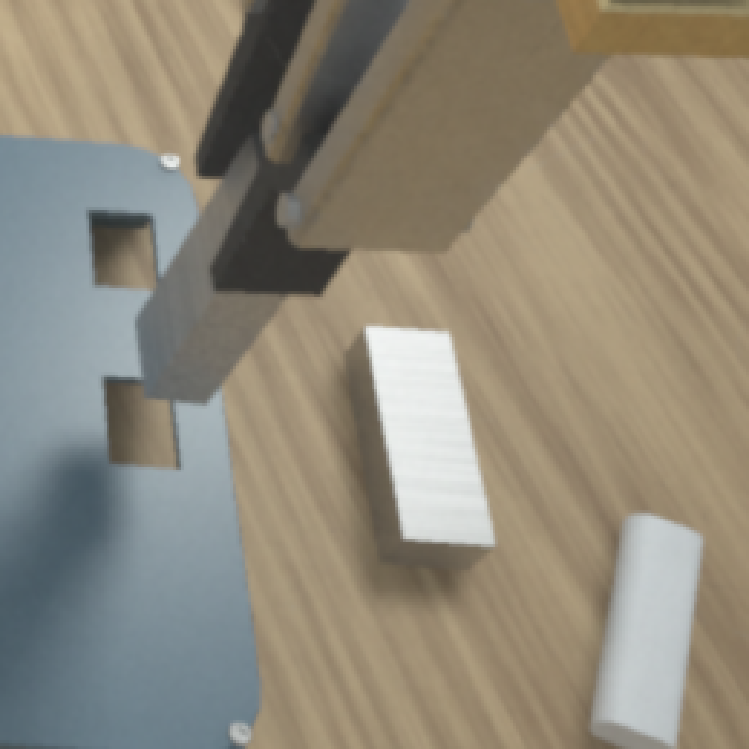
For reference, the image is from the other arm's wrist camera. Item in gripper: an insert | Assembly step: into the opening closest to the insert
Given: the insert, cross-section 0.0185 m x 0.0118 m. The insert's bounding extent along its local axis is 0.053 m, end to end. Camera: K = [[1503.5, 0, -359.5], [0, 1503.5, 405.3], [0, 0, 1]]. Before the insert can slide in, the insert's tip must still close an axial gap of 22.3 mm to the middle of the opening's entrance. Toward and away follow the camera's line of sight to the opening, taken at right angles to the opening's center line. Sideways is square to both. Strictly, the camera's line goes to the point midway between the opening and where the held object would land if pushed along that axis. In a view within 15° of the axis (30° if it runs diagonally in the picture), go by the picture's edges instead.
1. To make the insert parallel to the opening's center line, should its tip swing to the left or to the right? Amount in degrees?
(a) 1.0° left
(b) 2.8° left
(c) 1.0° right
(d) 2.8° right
d
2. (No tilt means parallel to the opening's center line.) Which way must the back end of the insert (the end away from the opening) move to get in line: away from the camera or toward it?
Toward it
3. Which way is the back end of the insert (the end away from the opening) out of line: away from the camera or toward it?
Away from the camera
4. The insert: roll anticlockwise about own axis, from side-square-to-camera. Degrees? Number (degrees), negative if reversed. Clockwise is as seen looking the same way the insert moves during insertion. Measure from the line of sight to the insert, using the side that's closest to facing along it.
+32.4
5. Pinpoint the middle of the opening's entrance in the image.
[140, 421]
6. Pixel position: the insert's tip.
[169, 362]
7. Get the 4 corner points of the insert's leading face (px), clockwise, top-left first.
[134, 319], [194, 327], [206, 405], [144, 398]
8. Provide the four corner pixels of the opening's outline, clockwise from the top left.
[101, 375], [171, 380], [181, 469], [109, 463]
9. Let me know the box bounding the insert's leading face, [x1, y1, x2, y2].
[134, 319, 206, 405]
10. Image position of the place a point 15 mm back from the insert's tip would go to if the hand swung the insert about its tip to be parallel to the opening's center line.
[195, 318]
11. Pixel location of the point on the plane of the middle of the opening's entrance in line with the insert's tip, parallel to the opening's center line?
[135, 420]
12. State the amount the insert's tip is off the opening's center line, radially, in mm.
1.0 mm
